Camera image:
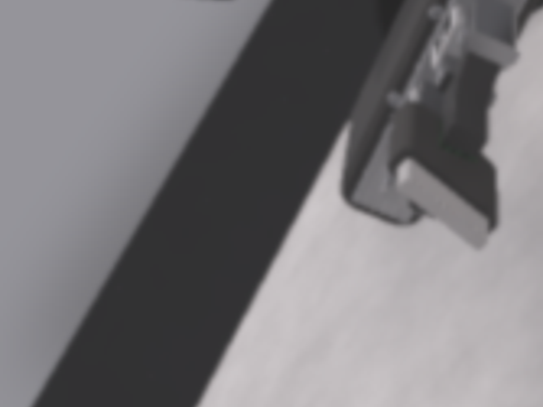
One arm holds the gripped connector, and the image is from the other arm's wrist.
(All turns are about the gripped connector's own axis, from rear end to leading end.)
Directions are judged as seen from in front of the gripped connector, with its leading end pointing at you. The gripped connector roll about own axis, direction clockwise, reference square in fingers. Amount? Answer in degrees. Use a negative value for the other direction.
17
